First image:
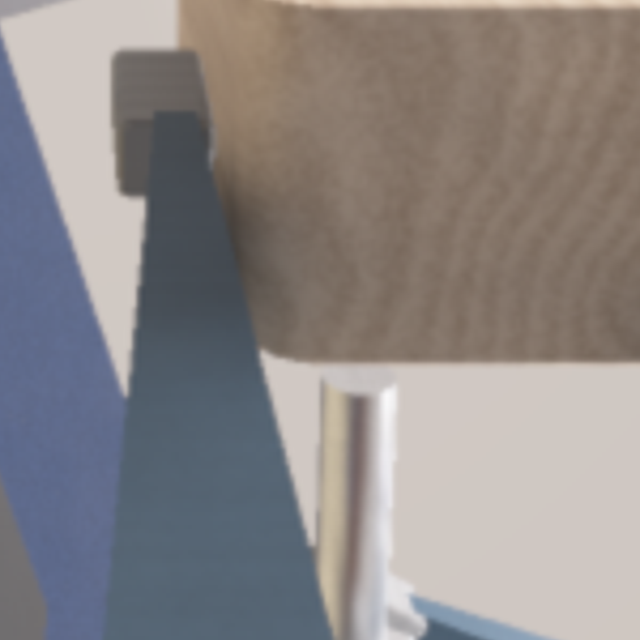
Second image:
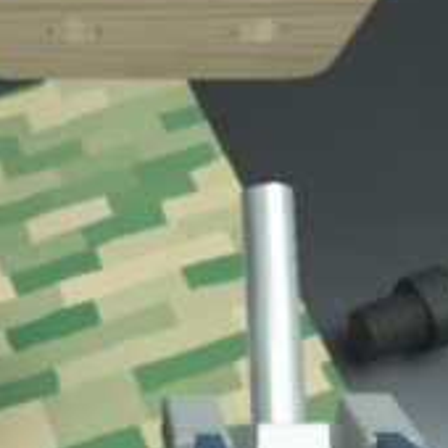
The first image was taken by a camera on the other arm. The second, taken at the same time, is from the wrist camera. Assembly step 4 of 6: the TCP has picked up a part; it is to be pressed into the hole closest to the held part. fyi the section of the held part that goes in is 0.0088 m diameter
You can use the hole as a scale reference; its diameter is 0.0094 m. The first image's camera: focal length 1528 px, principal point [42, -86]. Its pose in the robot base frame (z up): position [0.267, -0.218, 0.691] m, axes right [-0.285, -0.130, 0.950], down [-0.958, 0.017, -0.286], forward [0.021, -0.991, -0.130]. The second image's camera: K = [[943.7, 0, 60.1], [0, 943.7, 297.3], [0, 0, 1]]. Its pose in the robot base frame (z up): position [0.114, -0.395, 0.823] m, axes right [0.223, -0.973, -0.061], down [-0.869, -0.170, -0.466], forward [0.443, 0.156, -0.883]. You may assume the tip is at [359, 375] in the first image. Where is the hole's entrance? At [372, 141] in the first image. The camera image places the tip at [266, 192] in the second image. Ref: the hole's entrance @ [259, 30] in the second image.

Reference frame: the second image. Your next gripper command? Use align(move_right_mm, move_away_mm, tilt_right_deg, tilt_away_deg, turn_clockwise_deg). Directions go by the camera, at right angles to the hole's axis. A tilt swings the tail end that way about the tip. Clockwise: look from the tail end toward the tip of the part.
align(0.1, -0.2, -1, 1, 0)
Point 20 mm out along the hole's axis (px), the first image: [364, 303]
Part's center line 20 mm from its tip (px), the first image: [353, 525]
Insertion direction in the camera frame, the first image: [0.00, -0.98, -0.22]
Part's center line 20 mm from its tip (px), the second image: [272, 308]
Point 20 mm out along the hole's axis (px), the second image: [264, 140]
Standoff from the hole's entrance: 29.2 mm
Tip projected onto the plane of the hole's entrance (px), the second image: [258, 31]
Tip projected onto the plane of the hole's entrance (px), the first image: [370, 141]
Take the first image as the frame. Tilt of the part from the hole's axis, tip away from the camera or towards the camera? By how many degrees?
0.5° towards
